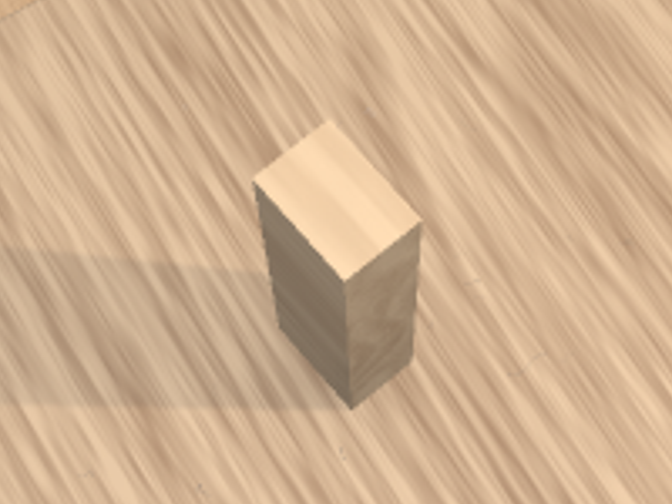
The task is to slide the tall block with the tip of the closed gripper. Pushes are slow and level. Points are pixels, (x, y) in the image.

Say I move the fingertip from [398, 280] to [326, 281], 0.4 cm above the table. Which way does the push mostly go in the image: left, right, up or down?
left

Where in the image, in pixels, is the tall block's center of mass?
[341, 280]

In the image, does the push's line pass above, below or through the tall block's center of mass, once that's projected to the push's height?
Above it

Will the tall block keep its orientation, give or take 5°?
No
